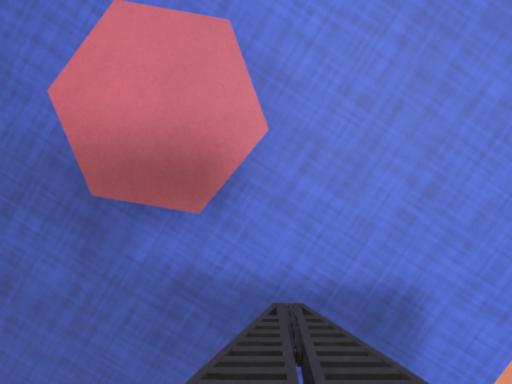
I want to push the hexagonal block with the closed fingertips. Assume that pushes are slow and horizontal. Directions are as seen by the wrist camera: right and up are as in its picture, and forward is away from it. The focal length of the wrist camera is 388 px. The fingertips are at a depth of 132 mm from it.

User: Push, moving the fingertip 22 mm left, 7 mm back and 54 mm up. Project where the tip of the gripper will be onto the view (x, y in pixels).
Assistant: (221, 147)

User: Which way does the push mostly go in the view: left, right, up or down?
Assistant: up

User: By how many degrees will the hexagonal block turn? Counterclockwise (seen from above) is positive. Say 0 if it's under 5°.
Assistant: 7
